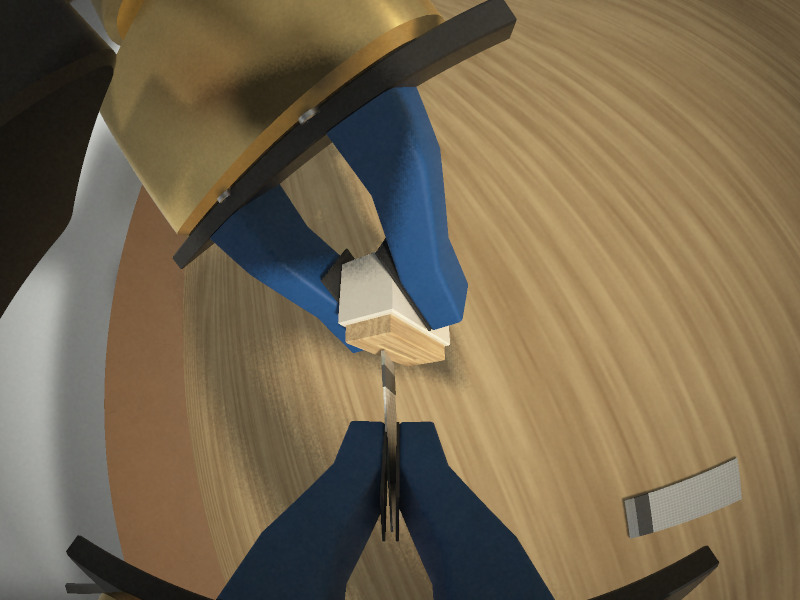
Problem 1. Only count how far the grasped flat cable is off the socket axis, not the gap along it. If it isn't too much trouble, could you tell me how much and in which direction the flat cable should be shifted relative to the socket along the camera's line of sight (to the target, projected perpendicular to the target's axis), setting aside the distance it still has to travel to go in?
4 mm toward the camera
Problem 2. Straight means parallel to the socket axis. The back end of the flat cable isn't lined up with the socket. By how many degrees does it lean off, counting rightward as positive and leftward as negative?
+2°
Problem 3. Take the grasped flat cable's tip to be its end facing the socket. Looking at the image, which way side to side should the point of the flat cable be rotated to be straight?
Right
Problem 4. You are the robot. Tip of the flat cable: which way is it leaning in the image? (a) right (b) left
b
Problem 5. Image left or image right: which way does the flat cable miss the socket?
Image left
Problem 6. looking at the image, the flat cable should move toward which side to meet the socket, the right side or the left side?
the right side
